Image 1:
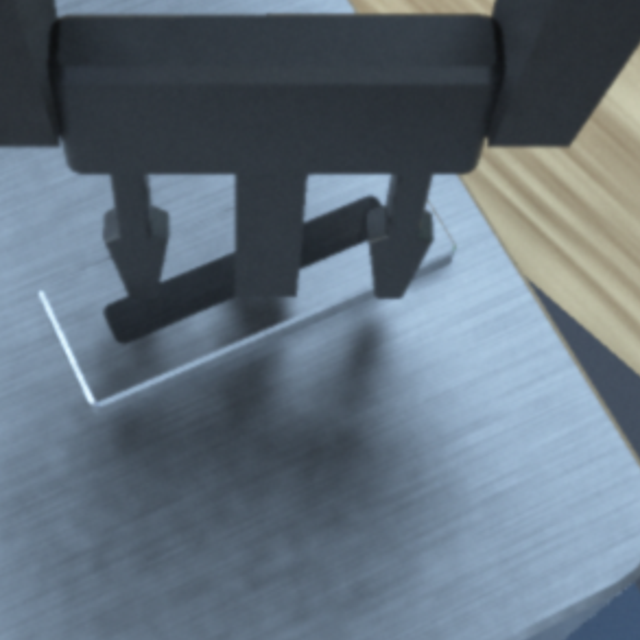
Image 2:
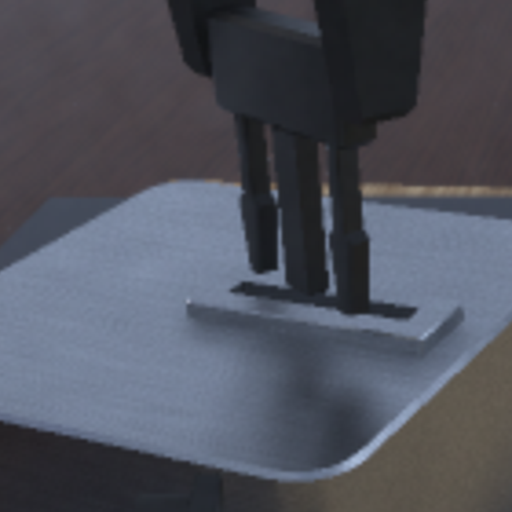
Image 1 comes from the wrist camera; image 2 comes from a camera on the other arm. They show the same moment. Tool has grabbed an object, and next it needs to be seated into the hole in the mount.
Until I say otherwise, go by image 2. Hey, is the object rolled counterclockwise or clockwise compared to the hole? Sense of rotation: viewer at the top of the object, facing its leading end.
clockwise
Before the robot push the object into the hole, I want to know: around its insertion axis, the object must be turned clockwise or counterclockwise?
Counterclockwise
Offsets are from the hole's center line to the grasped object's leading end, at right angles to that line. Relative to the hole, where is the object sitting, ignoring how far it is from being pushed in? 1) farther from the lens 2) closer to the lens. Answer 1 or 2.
2
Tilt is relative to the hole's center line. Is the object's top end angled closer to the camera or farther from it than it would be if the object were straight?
It's angled farther from the camera.
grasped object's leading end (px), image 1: [265, 282]
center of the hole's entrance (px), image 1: [250, 267]
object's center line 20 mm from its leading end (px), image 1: [270, 185]
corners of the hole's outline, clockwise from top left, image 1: [99, 307], [374, 192], [396, 228], [118, 347]
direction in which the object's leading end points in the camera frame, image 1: [0.01, 0.44, 0.90]
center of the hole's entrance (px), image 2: [322, 300]
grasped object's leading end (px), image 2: [308, 289]
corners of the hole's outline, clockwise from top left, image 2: [226, 292], [243, 280], [421, 308], [406, 321]
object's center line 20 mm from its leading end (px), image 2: [297, 168]
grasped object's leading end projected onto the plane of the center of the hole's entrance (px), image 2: [310, 308]
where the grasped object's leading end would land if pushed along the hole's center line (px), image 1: [264, 295]
